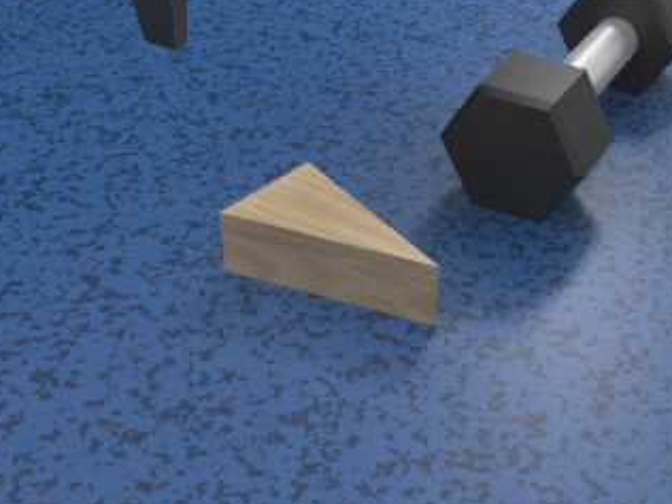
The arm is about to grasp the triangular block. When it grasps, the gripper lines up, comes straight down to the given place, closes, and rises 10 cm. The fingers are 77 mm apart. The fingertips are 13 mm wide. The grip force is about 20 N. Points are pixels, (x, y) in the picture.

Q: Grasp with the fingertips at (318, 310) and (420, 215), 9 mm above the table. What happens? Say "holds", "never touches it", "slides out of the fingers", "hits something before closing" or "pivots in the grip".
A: holds
